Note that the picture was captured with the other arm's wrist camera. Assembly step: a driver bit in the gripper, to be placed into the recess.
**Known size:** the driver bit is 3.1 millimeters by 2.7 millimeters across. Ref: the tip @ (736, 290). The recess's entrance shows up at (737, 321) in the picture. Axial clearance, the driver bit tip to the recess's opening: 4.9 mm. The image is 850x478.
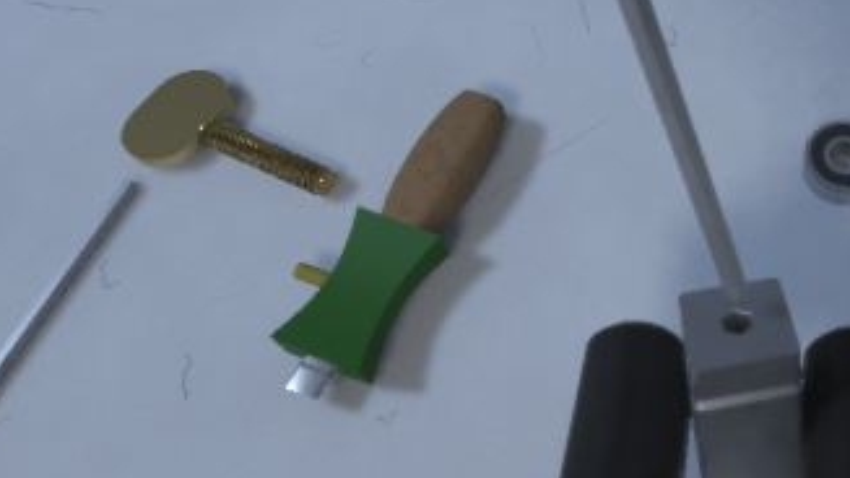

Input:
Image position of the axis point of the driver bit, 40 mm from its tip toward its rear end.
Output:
(645, 33)

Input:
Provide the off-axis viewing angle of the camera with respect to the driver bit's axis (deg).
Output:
36°

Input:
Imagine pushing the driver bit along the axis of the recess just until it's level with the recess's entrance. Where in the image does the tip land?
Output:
(739, 322)

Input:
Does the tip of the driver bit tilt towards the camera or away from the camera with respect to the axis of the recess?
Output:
away

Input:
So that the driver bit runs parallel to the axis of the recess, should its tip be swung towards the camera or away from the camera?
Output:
towards

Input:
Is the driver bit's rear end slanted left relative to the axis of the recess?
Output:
yes

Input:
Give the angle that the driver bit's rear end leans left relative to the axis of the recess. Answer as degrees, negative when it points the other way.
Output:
9

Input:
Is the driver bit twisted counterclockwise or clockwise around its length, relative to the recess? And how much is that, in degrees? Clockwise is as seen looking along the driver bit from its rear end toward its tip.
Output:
Can't tell exactly from this view: somewhere between 1° counterclockwise and 35° counterclockwise. I'd look again from closer, or from another side.

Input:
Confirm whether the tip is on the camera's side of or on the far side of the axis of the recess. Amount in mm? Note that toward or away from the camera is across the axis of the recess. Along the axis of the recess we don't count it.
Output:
0 mm
